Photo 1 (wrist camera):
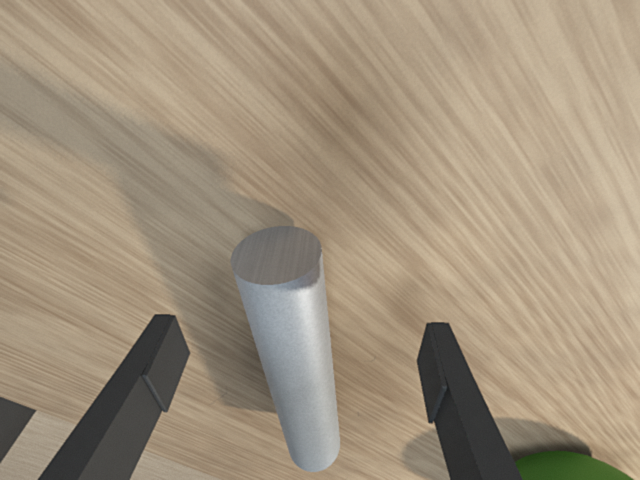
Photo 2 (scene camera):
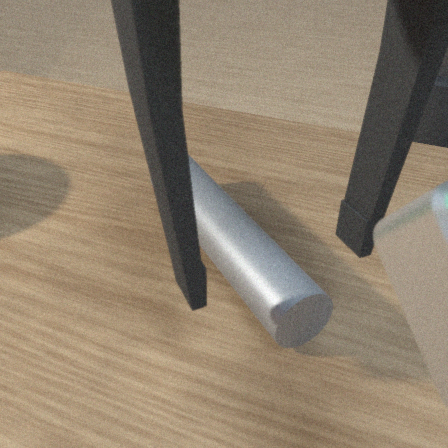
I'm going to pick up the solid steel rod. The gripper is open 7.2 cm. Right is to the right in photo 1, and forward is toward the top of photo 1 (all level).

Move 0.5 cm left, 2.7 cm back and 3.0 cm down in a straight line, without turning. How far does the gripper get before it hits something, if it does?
All the way
